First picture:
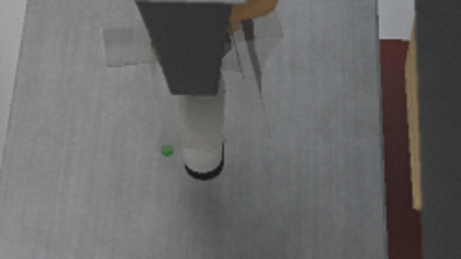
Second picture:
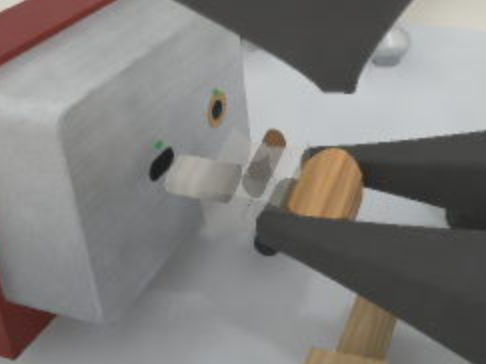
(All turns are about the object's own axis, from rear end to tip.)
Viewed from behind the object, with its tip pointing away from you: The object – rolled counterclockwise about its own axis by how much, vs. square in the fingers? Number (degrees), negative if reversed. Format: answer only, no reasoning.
13
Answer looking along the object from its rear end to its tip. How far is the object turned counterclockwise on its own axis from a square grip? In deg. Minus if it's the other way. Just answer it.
13
